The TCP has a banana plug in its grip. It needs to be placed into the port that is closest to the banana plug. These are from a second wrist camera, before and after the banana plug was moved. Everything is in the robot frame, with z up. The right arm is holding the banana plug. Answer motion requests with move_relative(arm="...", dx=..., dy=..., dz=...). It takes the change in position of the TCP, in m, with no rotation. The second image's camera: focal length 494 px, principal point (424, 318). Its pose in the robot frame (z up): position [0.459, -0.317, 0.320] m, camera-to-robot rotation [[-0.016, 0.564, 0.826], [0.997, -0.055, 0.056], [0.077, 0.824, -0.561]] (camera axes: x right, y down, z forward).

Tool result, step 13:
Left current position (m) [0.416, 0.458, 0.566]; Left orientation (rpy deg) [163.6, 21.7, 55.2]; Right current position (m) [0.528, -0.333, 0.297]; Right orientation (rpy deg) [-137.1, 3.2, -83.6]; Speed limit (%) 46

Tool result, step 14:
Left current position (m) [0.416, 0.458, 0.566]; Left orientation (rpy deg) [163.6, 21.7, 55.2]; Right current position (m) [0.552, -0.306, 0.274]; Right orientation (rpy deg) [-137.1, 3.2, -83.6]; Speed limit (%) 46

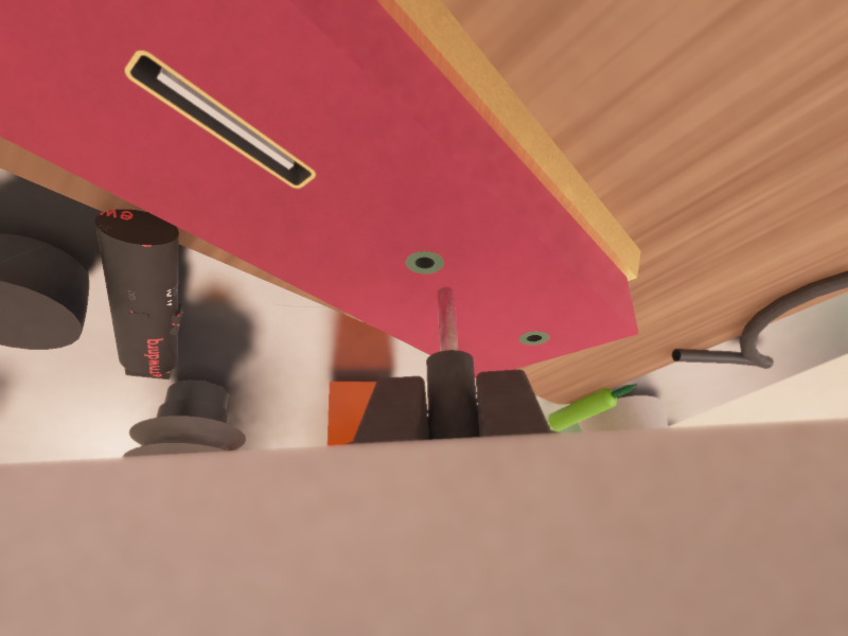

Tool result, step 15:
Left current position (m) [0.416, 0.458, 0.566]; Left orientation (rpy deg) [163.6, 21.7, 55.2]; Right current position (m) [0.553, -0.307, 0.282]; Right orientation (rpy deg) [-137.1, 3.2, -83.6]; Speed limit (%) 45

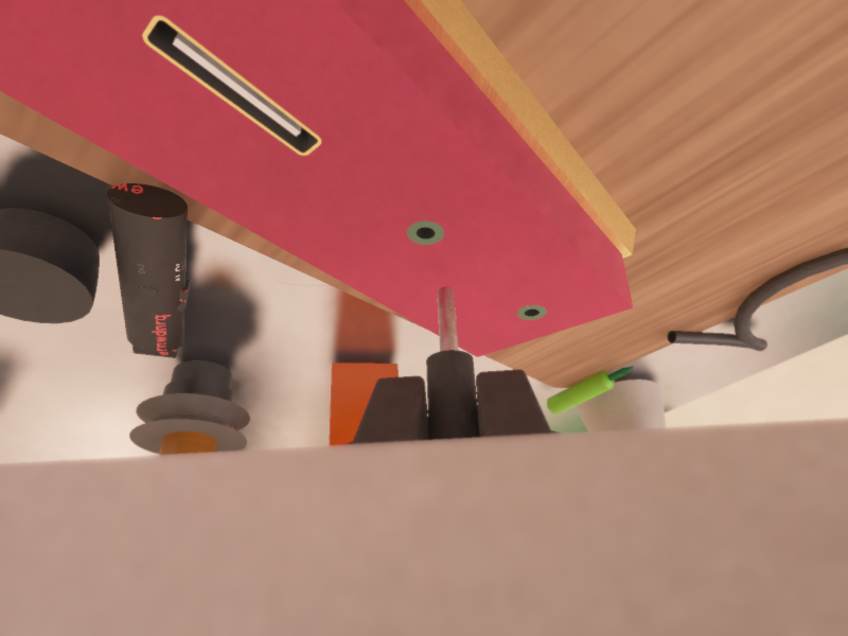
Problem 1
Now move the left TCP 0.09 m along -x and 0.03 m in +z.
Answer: move_relative(arm="left", dx=-0.090, dy=0.000, dz=0.030)
